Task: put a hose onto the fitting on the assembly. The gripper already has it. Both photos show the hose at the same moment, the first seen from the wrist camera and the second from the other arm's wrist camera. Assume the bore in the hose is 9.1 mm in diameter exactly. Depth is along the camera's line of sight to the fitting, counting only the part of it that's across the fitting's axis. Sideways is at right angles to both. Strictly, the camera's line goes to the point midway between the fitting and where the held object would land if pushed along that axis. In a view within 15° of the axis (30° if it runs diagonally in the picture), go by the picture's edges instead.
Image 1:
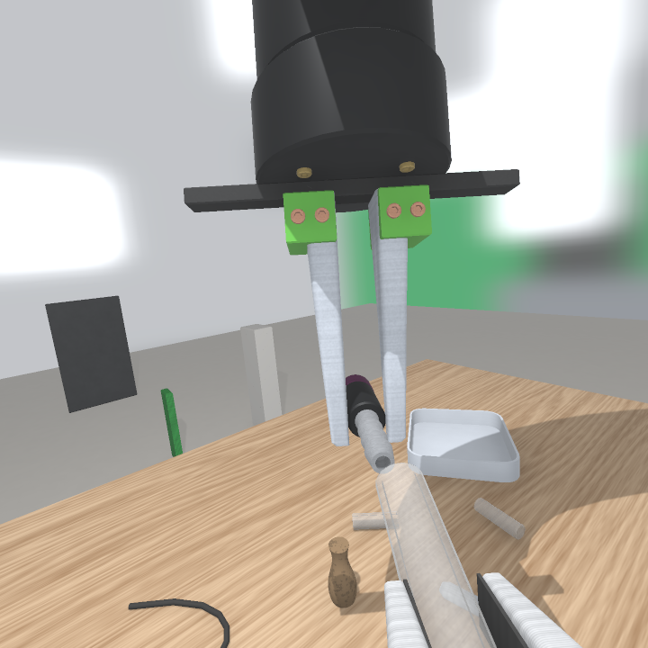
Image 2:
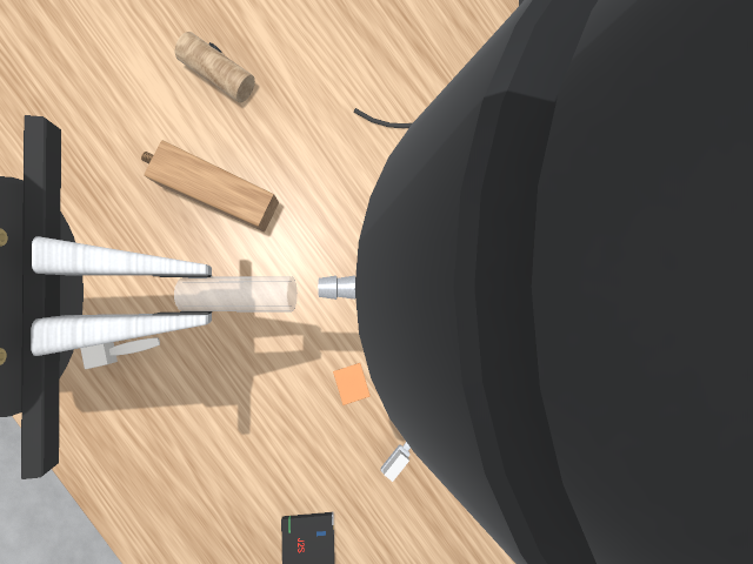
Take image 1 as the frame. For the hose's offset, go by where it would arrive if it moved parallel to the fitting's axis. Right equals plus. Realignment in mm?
-2 mm
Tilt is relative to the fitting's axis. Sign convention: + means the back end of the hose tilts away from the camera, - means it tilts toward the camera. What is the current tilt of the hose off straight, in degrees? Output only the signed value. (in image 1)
+11
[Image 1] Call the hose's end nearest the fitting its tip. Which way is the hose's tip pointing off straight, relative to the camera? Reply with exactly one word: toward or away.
toward
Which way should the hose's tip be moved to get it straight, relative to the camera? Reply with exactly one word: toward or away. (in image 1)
away
